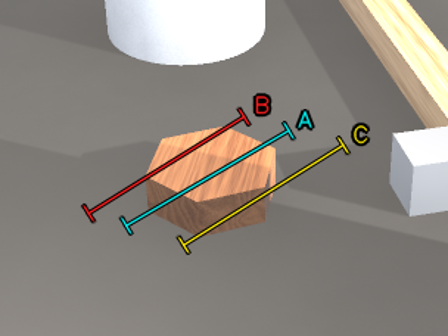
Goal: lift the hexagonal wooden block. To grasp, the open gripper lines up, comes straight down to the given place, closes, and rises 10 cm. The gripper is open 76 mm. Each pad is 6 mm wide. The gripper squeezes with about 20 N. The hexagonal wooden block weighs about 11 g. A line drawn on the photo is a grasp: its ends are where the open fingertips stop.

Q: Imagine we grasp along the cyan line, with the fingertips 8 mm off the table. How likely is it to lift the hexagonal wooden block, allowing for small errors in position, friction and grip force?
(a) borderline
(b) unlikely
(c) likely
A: c
